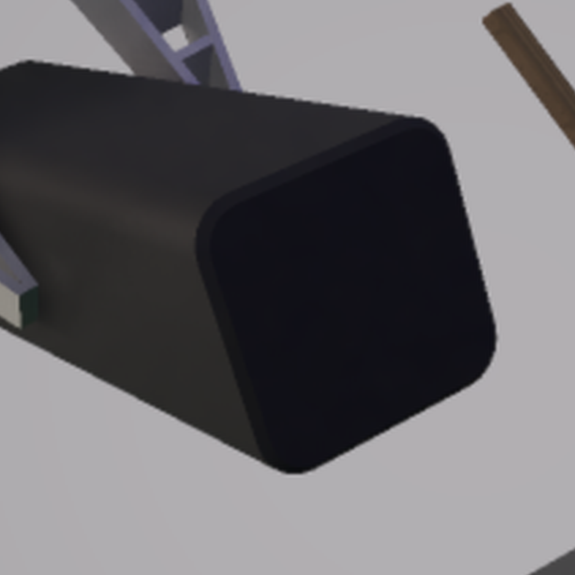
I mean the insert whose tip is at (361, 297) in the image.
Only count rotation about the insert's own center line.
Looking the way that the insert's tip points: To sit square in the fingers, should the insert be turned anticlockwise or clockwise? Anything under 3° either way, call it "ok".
Clockwise
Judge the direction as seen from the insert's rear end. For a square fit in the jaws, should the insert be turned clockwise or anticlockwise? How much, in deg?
Clockwise, 6°
